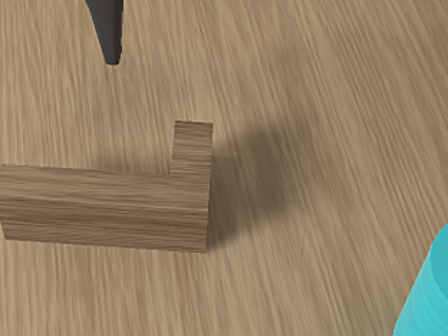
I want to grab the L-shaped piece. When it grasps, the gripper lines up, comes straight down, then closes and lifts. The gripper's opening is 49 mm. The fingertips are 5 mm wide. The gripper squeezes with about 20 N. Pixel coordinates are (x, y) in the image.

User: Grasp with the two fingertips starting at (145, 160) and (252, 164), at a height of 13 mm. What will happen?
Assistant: It's held firmly, and lifts cleanly.
